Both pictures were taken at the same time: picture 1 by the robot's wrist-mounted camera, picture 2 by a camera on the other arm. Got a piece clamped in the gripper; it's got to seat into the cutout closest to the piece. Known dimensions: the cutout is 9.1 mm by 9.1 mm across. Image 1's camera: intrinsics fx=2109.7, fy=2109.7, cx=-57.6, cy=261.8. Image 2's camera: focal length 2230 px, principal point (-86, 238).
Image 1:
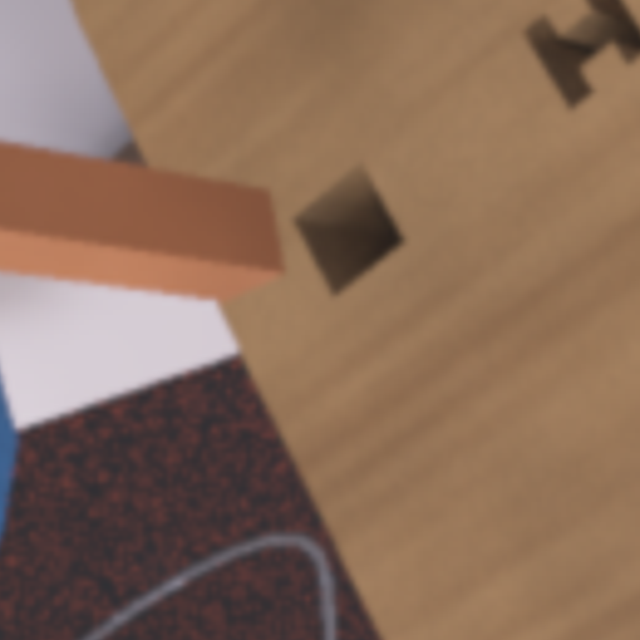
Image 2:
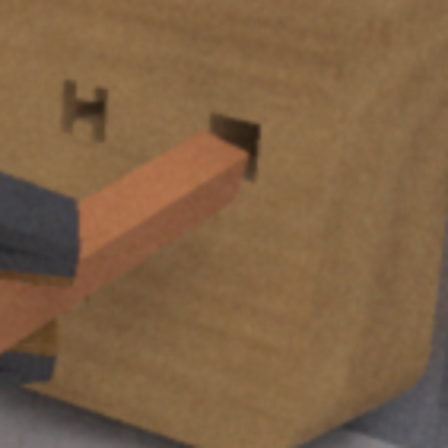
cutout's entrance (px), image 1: (347, 230)
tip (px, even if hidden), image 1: (250, 247)
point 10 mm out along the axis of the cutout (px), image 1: (283, 218)
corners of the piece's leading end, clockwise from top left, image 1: (217, 224), (271, 197), (284, 270), (230, 296)
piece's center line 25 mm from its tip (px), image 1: (34, 212)
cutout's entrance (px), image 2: (232, 147)
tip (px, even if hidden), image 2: (220, 164)
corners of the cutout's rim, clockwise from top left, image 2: (210, 112), (261, 124), (255, 183), (205, 170)
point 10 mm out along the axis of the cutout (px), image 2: (194, 159)
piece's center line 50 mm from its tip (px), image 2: (36, 278)
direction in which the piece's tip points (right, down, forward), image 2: [0.58, -0.32, 0.75]
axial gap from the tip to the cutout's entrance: 9.8 mm
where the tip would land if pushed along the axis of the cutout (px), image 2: (257, 153)
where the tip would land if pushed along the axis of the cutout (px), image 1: (314, 257)
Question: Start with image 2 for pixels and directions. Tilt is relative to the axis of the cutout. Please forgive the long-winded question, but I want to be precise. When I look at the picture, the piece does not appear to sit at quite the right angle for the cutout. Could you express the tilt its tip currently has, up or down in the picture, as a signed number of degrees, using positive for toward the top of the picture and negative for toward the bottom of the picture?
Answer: +8°
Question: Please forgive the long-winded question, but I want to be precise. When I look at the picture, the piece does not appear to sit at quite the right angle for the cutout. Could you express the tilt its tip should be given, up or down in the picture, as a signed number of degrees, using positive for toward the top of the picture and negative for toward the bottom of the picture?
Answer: -8°
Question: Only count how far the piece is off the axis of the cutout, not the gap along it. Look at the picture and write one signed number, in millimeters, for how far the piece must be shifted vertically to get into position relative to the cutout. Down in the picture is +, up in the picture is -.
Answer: -1.9 mm
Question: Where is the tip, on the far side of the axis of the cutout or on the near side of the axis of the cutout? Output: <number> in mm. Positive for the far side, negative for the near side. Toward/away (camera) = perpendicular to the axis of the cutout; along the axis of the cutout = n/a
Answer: -3.9
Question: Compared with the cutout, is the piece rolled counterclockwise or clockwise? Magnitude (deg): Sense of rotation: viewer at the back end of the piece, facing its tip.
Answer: clockwise, 16 deg
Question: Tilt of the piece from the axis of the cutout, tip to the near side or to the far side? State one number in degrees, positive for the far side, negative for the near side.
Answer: 3
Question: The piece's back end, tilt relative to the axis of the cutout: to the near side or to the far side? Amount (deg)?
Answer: near side, 3 deg
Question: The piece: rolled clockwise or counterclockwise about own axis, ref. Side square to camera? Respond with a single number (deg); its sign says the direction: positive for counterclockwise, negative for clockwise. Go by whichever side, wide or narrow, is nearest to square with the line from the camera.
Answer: 35
